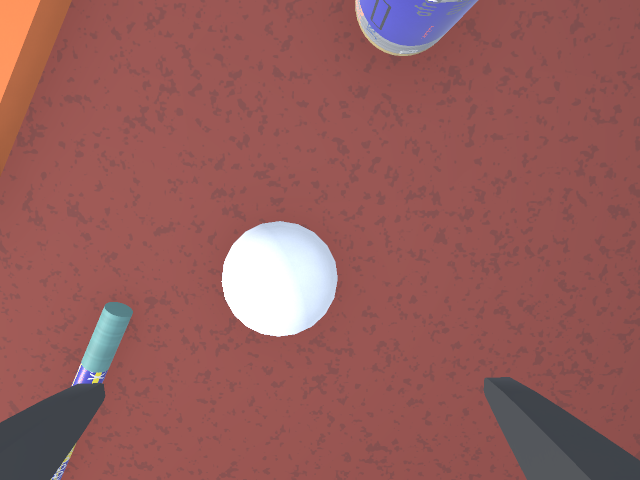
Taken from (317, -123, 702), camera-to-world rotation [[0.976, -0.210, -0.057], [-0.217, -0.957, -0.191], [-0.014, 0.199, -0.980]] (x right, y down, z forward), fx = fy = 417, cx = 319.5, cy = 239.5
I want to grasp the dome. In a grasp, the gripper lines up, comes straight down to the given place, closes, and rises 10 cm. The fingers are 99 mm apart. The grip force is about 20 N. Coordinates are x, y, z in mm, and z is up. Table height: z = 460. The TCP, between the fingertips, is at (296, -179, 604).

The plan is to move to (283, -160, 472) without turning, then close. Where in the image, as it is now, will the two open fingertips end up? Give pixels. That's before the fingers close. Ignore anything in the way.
(194, 235) and (369, 231)

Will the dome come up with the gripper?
No.

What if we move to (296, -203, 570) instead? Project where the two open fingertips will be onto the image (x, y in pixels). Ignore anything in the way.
(175, 396) and (457, 392)

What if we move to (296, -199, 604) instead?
(127, 454) and (494, 450)

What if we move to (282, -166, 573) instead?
(101, 309) and (401, 304)

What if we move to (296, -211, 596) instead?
(152, 470) and (489, 466)
